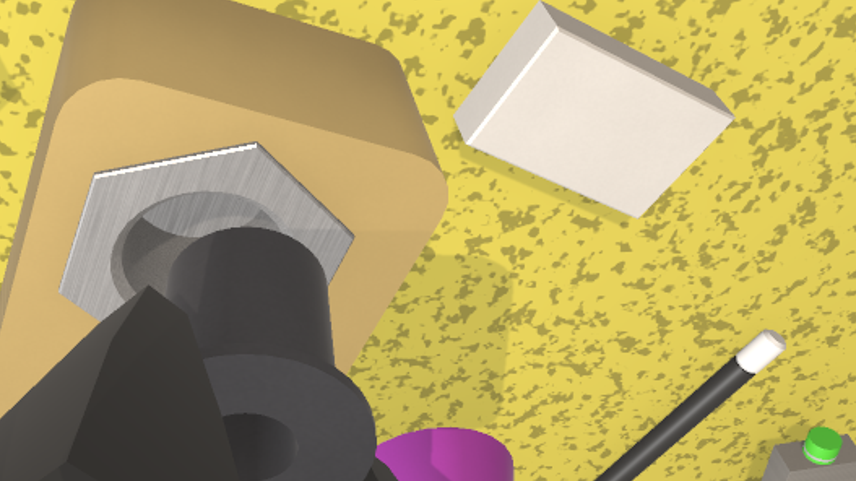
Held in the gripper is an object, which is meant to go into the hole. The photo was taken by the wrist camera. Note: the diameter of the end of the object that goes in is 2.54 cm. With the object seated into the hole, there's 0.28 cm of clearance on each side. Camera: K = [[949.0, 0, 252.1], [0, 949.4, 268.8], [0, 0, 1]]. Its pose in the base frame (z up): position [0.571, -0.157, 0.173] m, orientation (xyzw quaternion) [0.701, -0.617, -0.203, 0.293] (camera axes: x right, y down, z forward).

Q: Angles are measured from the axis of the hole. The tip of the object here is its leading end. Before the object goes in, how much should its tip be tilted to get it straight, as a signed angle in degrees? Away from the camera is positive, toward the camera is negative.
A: -3°

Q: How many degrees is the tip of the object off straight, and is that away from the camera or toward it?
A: 3°, away from the camera

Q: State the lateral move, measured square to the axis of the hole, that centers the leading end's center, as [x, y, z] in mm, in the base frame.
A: [-16.0, 3.6, 0.0]

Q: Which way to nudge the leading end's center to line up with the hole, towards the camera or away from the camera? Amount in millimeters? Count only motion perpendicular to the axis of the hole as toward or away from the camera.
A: Away, 15.0 mm

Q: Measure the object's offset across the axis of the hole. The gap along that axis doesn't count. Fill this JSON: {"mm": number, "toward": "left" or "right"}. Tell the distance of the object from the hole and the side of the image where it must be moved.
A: {"mm": 6.7, "toward": "left"}

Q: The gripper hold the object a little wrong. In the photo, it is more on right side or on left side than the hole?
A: Right side

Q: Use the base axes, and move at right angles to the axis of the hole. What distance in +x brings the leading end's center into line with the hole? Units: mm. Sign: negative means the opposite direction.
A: -16.0

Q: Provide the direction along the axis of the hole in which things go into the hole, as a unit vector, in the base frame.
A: [0.00, 0.00, -1.00]

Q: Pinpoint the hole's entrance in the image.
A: (205, 266)

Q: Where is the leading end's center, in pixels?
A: (246, 291)

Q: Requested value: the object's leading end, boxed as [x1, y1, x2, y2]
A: [166, 226, 327, 350]

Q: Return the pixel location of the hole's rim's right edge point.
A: (287, 259)

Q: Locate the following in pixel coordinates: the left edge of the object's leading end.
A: (166, 294)

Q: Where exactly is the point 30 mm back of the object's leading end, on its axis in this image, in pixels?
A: (245, 438)

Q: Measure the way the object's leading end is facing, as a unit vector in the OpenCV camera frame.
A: [0.00, -0.63, 0.78]

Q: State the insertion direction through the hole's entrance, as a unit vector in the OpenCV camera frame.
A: [-0.08, -0.66, 0.75]

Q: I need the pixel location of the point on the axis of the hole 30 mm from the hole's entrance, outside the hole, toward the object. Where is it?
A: (212, 388)

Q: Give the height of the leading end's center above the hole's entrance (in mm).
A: 23.8 mm

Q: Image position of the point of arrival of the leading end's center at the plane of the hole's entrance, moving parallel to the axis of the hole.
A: (237, 199)

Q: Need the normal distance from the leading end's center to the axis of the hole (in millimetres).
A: 16.4 mm
